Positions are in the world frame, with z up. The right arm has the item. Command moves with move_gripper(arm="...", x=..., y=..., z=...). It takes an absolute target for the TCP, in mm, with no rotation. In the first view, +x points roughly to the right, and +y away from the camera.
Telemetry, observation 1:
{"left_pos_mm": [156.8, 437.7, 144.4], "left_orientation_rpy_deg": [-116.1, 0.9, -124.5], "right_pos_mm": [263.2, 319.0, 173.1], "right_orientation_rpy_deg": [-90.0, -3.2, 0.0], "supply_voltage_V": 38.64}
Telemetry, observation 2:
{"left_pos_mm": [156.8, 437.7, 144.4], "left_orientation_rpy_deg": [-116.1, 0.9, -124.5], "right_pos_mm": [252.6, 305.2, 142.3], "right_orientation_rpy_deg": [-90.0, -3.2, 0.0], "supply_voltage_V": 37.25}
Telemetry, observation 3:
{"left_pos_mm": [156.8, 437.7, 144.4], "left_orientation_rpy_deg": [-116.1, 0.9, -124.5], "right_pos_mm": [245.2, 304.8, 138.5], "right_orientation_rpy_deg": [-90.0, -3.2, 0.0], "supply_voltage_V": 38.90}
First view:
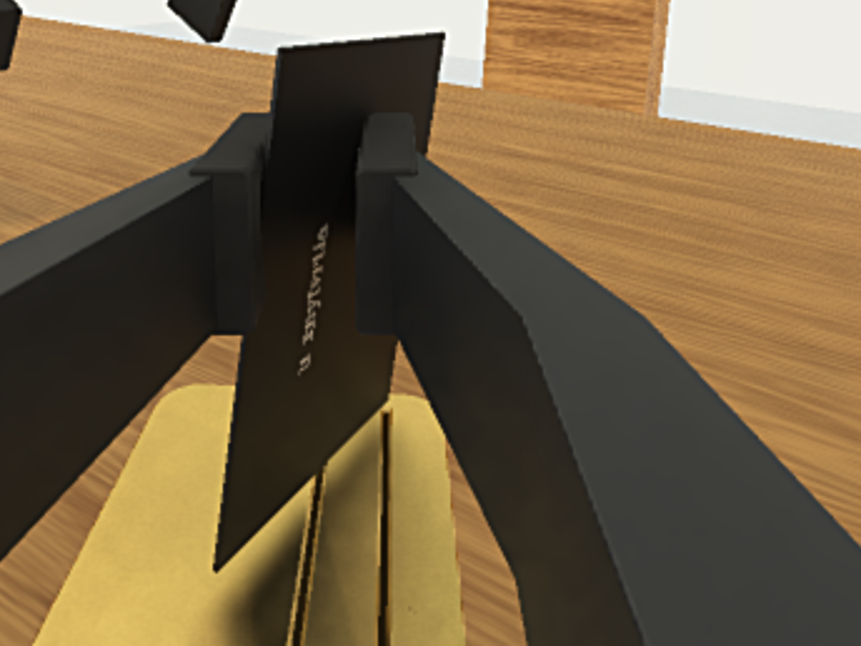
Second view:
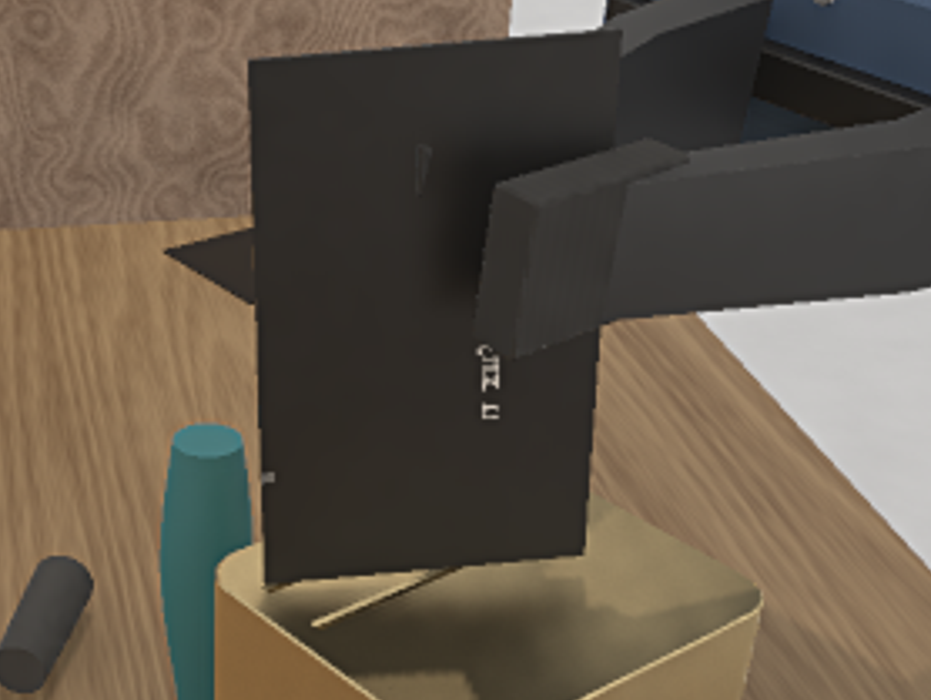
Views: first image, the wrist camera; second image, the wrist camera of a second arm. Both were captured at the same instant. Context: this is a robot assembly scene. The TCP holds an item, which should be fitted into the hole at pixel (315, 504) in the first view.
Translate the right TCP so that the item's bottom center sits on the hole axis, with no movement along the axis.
move_gripper(arm="right", x=245.8, y=299.9, z=138.5)
